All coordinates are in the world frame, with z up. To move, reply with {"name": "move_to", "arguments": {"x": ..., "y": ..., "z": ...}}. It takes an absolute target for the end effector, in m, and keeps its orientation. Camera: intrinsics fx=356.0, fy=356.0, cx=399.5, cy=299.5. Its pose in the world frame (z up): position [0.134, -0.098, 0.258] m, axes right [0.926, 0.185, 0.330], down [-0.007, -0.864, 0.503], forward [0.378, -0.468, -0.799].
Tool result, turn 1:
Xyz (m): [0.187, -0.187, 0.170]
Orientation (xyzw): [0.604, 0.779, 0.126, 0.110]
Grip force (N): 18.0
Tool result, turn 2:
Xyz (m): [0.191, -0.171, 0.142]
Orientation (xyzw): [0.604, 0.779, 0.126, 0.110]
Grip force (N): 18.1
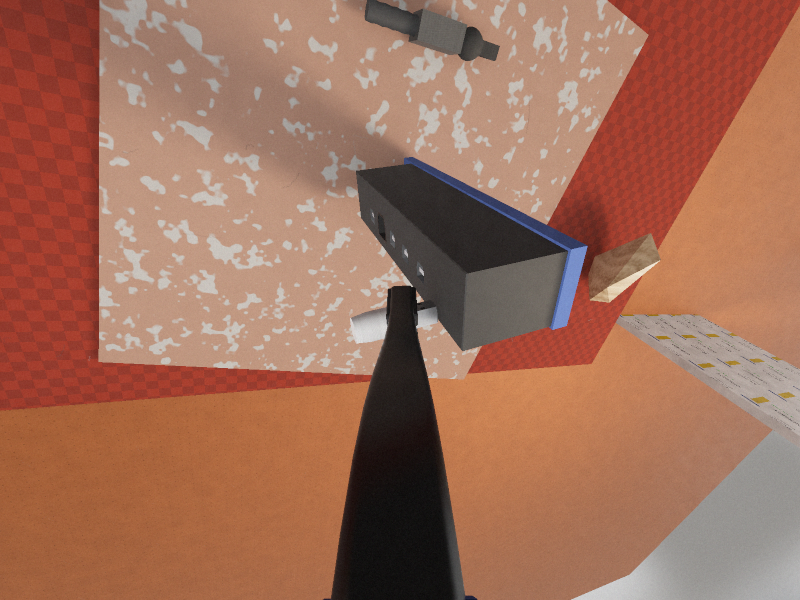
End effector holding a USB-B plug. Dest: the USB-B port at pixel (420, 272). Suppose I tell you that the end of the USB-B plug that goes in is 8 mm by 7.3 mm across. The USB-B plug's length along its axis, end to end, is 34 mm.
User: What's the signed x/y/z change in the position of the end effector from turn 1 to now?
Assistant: [0.004, 0.016, -0.028]
